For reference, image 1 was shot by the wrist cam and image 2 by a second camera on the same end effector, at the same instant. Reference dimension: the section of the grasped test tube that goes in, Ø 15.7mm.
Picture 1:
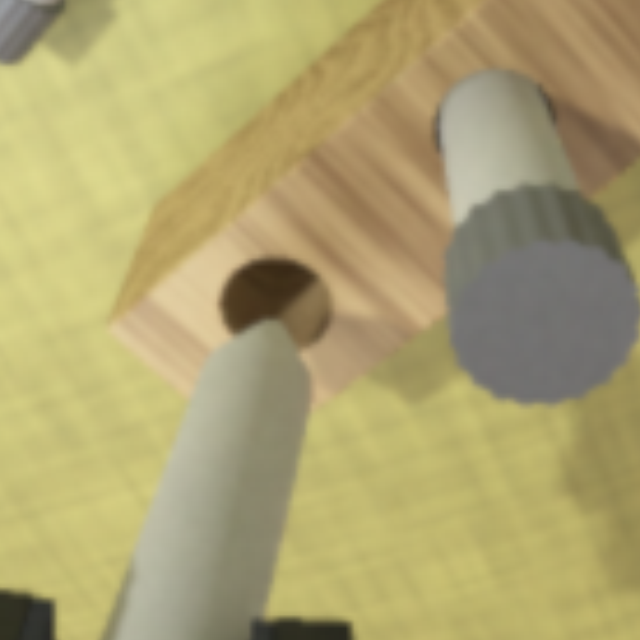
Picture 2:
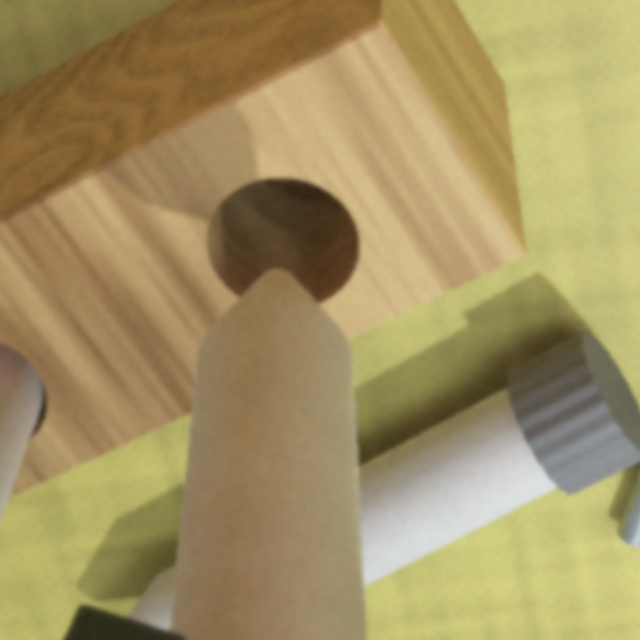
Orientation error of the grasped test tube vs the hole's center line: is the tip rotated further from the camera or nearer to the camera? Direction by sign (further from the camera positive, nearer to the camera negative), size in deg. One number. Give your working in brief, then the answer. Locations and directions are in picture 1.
Tip at (272, 330)
50 mm back along its center line: (202, 569)
If it were straight, that would be at (233, 570)
The difference has a component of 4.7 px further from the camera
At about 6.25 px/mm, that's 4.7 / 6.25 = 0.8 mm
Its tail end leans asin(0.8 / 50) = 1° that way, so its tip points nearer to the camera
Final answer: -1
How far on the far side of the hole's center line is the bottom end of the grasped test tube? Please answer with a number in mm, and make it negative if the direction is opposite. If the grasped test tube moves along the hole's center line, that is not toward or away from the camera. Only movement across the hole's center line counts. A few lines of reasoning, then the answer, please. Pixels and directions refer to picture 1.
Picture 1: tip at (272, 330), hole at (276, 307)
Picture 2: tip at (277, 283), hole at (283, 245)
Let g be the gap along the axis, d the offset away from picture 1's camera, and s the offset to the right in picture 1
s ≈ 0.0 mm
In picture 1 it looks 3.4 mm out along the axis: 0.52 g + 0.85 d = 3.4
In picture 2 it looks 4.2 mm out along the axis: 0.54 g - 0.82 d - 0.19 s = 4.2
Solving: g = 7.2 mm, d = -0.4 mm
Final answer: -0.4
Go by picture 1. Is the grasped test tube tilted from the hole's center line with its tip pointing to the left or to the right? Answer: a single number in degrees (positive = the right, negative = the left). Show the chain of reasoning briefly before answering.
Tip at (272, 330)
50 mm back along its center line: (202, 569)
If it were straight, that would be at (233, 570)
The difference has a component of 31.0 px to the left
At about 9.13 px/mm, that's 31.0 / 9.13 = 3.4 mm
Its tail end leans asin(3.4 / 50) = 4° that way, so its tip points to the right
Final answer: 4
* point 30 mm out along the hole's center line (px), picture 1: (257, 426)
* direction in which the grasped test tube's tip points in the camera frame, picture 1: [0.21, -0.36, 0.91]
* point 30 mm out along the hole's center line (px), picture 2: (258, 416)
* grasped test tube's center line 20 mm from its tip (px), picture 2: (274, 402)
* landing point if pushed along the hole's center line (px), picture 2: (282, 248)
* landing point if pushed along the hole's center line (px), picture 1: (276, 305)
